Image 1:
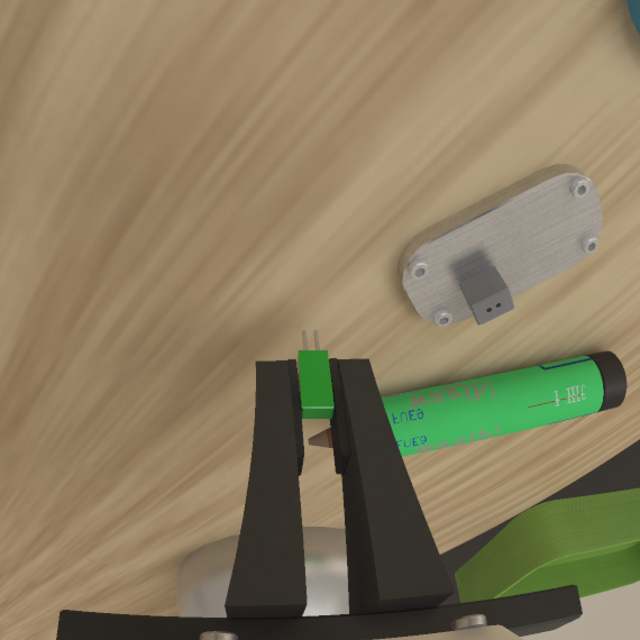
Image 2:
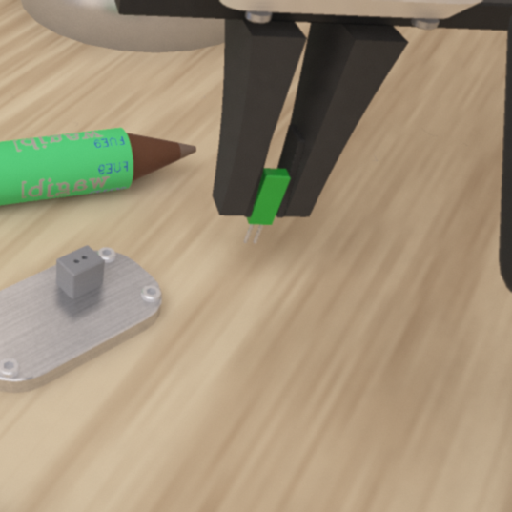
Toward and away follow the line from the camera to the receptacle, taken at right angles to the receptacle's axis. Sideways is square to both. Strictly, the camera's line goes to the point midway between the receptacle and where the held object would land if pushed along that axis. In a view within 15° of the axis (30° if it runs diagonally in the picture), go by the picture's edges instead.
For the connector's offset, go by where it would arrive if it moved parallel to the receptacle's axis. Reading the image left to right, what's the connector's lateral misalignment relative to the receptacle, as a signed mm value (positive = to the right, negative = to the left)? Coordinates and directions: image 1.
-41.0 mm
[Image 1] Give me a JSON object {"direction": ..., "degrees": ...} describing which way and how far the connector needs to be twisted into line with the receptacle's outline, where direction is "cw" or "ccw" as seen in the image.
{"direction": "ccw", "degrees": 32}
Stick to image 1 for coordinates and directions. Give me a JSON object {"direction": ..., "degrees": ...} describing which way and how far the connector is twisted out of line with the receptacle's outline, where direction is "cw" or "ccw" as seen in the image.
{"direction": "cw", "degrees": 32}
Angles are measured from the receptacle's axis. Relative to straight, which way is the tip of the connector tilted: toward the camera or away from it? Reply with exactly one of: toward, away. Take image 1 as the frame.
away
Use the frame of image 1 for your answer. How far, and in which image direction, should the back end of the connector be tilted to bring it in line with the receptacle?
3° to the right
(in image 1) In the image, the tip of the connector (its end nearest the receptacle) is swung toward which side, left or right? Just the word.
right
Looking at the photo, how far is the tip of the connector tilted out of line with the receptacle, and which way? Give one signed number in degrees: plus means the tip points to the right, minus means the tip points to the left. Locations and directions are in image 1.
3°
